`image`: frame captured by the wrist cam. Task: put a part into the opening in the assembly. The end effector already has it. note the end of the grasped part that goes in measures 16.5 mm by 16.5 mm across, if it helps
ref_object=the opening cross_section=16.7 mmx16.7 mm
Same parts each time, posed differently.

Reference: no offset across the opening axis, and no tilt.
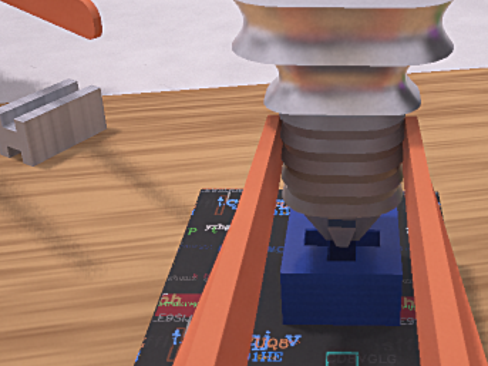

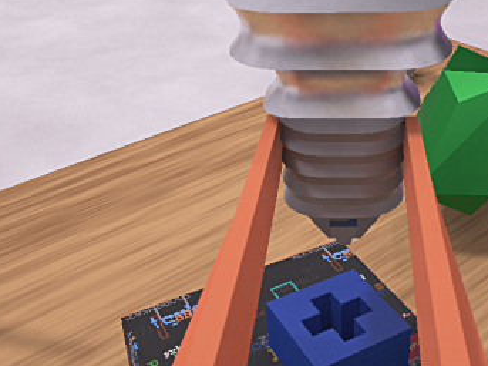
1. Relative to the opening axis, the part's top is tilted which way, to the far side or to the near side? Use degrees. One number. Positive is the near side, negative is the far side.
+2

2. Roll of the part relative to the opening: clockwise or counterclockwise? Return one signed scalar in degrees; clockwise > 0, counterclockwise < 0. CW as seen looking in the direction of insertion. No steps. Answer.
+33

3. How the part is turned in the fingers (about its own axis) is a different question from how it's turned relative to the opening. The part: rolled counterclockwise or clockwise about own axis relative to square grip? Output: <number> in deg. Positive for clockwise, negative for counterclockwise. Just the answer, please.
0
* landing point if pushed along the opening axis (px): (344, 317)

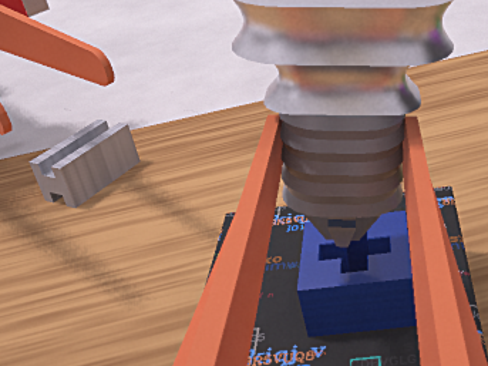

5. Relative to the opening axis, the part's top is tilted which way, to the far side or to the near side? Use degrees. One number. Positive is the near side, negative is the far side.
0

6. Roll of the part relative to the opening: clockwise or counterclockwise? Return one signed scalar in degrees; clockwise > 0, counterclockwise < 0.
0

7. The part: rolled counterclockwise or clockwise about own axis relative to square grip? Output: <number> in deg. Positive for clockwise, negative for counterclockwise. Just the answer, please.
0
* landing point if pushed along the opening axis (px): (347, 262)

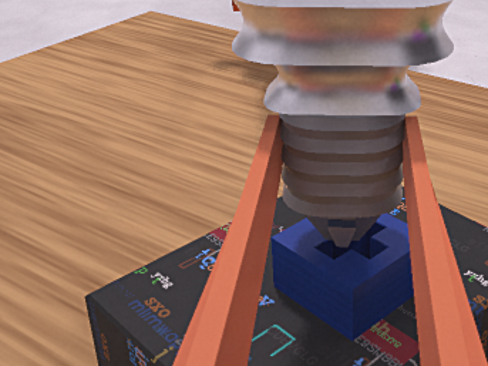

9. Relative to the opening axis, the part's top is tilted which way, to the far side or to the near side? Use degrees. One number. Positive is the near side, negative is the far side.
0

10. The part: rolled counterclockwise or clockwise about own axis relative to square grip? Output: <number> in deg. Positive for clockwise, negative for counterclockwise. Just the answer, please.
0
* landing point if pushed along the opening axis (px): (342, 238)

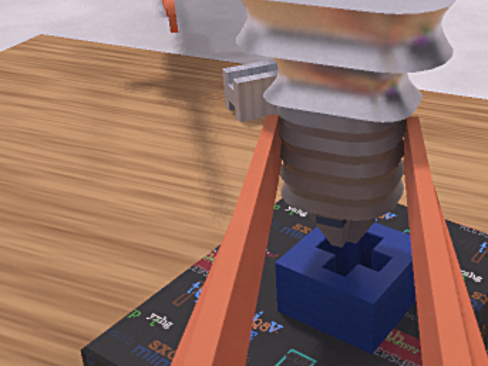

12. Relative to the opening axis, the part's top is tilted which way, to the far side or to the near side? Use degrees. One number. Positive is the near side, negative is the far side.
0

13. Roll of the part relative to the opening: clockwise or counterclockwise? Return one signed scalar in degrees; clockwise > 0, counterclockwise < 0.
-12

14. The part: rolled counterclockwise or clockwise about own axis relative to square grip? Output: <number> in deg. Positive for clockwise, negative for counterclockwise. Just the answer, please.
+19
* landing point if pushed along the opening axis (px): (342, 254)

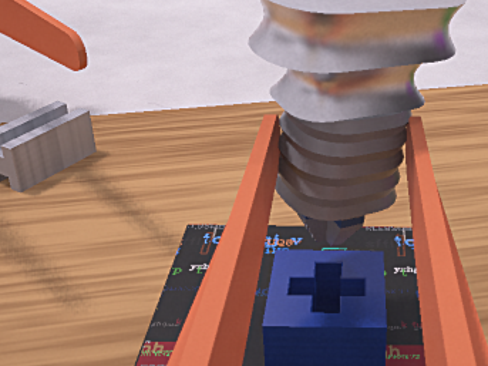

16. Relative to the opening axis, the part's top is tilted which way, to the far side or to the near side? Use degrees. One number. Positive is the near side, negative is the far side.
0

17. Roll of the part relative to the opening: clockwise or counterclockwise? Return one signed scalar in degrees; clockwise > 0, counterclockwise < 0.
-32

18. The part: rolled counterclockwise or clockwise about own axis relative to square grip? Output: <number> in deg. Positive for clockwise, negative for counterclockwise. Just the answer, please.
-32
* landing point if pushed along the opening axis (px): (328, 266)

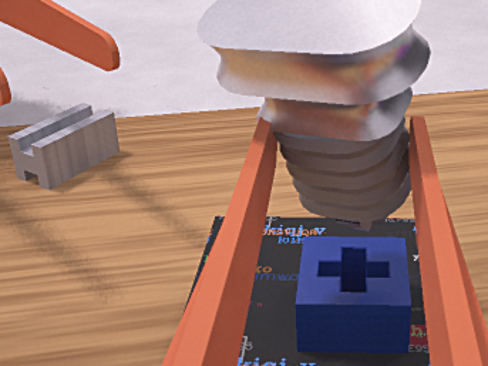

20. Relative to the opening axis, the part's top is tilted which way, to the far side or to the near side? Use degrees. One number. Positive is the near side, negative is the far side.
+15

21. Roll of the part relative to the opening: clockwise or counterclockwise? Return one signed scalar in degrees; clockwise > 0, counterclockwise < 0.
+23

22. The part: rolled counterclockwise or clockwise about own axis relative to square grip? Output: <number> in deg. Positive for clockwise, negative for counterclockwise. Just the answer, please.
+22
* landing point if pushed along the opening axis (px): (368, 262)

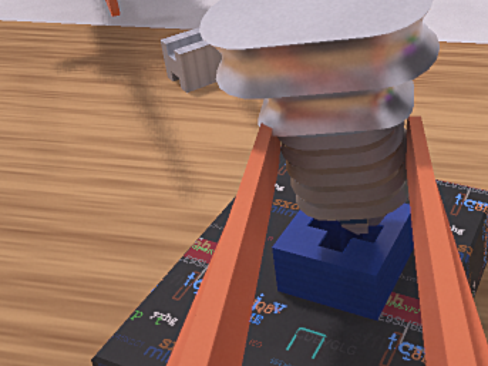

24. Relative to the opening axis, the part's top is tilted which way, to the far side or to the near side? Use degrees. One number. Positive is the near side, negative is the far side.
+6

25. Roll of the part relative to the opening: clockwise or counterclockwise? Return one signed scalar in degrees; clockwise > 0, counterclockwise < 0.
-17

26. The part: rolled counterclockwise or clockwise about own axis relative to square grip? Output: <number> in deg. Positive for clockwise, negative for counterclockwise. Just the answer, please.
+4
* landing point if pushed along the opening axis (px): (363, 231)
